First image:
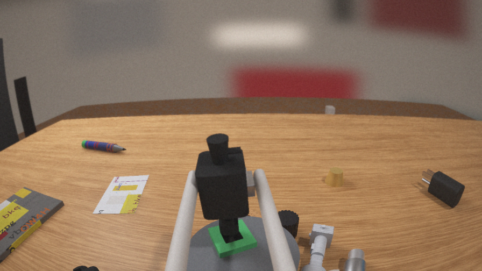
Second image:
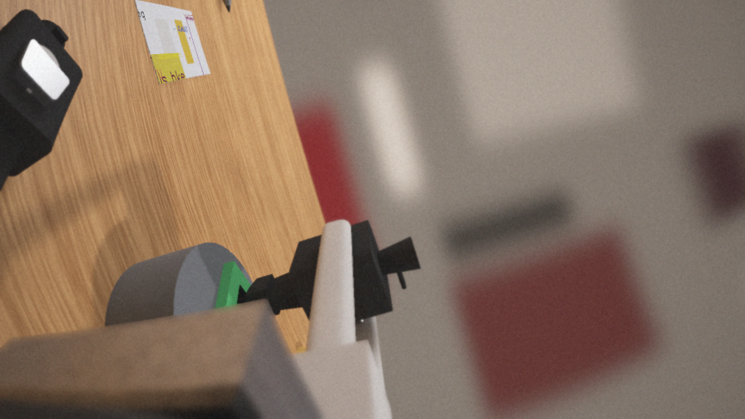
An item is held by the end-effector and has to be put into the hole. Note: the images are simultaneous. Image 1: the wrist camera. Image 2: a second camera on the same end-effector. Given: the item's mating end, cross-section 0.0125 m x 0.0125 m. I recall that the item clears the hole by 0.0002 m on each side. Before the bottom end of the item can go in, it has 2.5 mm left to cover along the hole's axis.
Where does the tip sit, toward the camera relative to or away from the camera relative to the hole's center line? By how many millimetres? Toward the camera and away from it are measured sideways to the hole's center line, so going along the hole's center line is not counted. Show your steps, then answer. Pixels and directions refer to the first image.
The first image: tip at [230, 231], hole at [231, 235]
The second image: tip at [250, 300], hole at [245, 305]
Let g be the gap along the axis, d the offset away from the first image's camera, and s the offset to the right in the first image
s ≈ -0.7 mm
In the first image it looks 2.8 mm out along the axis: 0.71 g + 0.7 d = 2.8
In the second image it looks 2.6 mm out along the axis: 0.9 g + 0.37 d + 0.22 s = 2.6
Solving: g = 2.4 mm, d = 1.5 mm
Answer: 1.5 mm away
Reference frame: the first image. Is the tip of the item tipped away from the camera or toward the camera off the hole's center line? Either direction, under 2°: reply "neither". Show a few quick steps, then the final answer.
If it were straight, the item would be seen about 47° from end-on
It's seen about 46° from end-on
Its tail end leans 47 - 46 = 1° toward the camera, so its tip points away from the camera
Answer: neither
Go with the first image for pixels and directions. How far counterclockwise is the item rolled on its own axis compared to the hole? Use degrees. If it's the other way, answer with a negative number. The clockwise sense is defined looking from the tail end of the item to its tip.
-19
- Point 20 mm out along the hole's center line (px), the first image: [229, 213]
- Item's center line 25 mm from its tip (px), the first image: [226, 203]
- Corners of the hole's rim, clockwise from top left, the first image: [219, 231], [236, 227], [243, 238], [225, 243]
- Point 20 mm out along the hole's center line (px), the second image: [289, 295]
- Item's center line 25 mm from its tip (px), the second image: [306, 285]
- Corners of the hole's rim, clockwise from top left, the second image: [239, 283], [253, 302], [251, 326], [235, 308]
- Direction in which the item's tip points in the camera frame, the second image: [-0.95, 0.30, 0.07]
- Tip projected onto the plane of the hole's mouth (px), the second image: [245, 301]
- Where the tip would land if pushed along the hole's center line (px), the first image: [230, 233]
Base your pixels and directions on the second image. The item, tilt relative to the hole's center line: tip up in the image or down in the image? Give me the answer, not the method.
Down
